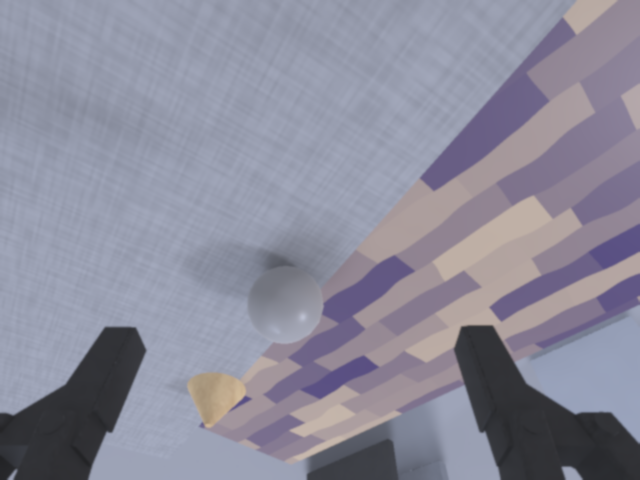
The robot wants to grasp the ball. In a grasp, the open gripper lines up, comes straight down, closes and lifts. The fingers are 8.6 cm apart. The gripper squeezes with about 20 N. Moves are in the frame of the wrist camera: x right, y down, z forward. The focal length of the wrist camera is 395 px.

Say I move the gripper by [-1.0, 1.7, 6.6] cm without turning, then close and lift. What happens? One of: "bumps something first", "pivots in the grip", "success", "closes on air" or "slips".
closes on air

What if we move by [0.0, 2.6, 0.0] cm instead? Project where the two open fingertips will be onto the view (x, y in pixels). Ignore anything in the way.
[142, 434] and [456, 434]

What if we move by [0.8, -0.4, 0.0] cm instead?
[172, 325] and [487, 324]

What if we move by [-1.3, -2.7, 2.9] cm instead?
[140, 240] and [389, 239]

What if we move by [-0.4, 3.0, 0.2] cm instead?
[129, 443] and [439, 443]
